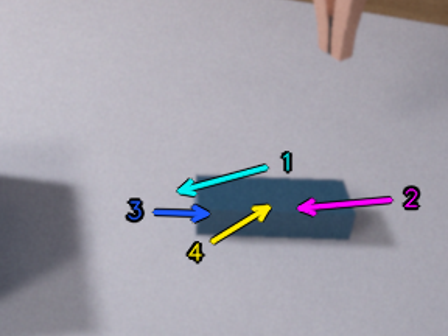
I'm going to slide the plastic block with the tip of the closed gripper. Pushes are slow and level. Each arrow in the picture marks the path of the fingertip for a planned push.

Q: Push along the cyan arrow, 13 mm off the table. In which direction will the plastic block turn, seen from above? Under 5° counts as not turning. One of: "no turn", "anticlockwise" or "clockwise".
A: anticlockwise
